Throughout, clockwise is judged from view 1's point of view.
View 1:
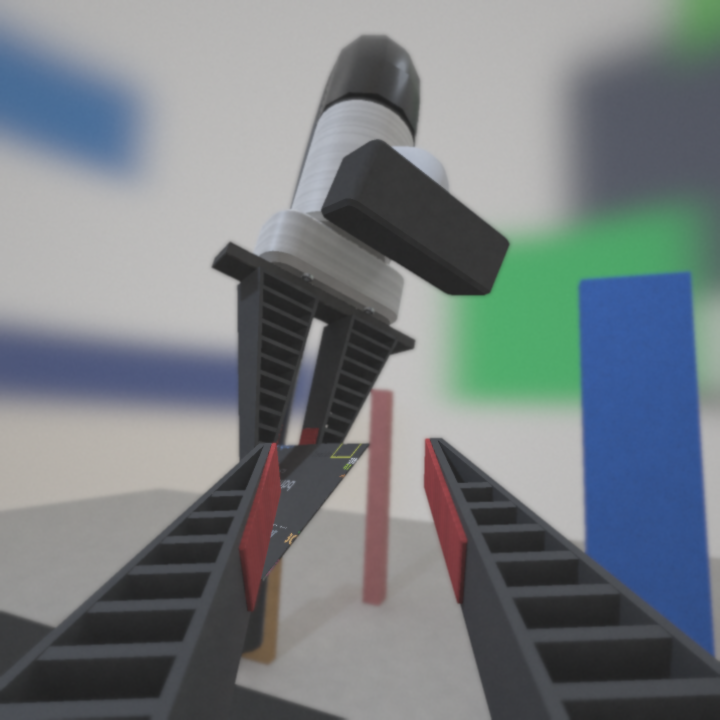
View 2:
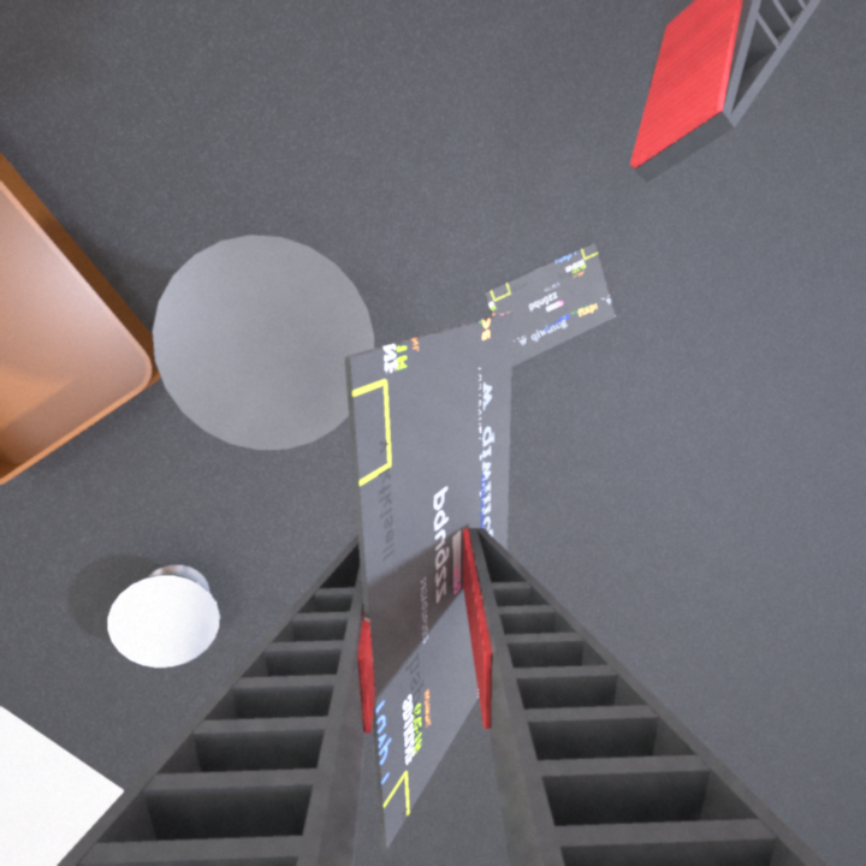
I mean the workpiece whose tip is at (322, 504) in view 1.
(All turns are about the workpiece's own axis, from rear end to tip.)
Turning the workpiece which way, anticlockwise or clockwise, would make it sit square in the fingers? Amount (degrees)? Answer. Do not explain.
31° anticlockwise

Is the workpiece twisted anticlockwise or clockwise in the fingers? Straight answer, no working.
clockwise
